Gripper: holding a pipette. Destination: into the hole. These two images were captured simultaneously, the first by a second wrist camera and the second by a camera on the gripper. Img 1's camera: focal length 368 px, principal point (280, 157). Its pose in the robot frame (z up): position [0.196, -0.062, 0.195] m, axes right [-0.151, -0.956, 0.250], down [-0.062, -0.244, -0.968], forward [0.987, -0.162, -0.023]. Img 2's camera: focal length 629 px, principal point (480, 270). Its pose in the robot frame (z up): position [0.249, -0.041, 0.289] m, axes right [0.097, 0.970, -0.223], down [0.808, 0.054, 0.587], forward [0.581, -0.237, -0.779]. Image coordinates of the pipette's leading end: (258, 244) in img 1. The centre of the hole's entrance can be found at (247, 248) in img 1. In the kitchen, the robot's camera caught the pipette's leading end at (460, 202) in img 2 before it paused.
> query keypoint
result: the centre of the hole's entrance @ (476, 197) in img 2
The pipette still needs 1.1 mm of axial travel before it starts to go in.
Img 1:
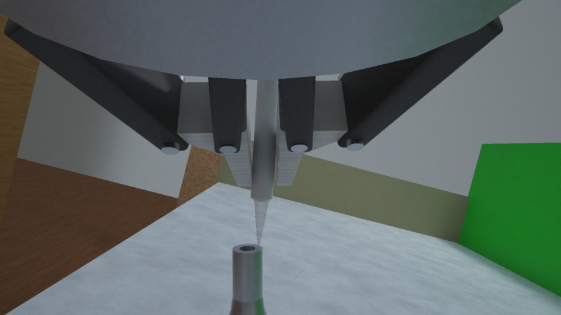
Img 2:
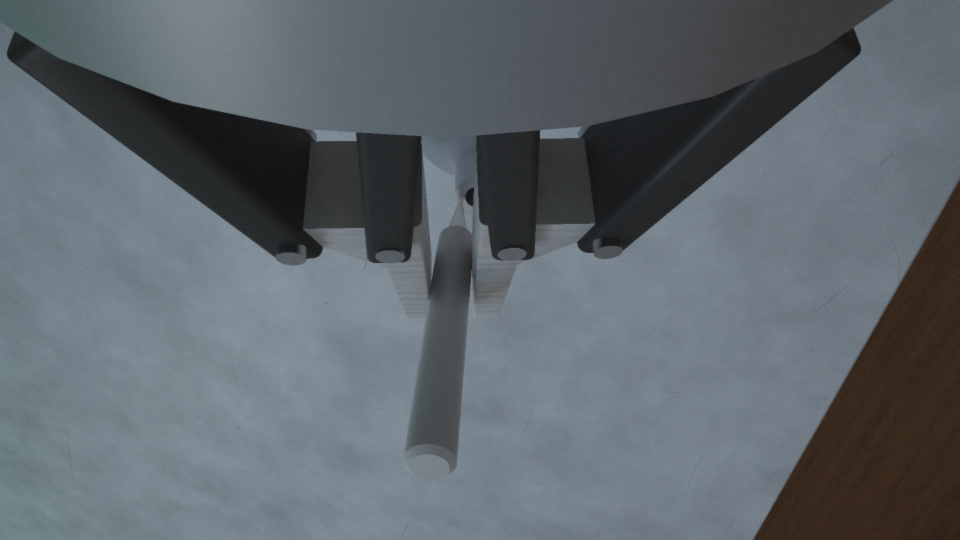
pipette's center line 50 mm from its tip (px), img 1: (267, 105)
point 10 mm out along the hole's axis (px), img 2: (477, 217)
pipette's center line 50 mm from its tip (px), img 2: (444, 338)
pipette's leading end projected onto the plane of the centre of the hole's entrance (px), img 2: (460, 200)
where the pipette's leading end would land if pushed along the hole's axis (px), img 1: (258, 247)
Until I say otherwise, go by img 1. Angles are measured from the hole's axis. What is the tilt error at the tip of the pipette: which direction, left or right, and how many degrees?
Left, 3.5°
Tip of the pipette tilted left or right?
Left
